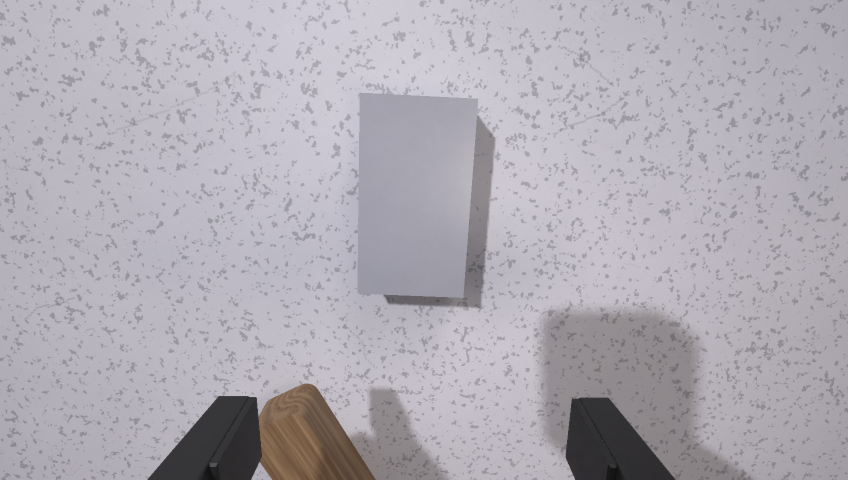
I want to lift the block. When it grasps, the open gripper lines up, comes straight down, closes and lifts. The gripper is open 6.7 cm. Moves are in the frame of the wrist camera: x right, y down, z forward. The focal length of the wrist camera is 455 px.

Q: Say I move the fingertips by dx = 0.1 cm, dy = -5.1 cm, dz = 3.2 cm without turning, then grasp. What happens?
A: The fingers miss it, and close on air.

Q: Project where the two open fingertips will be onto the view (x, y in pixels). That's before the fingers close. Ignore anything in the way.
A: (303, 203) and (535, 206)

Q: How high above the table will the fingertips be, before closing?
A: 3.4 cm
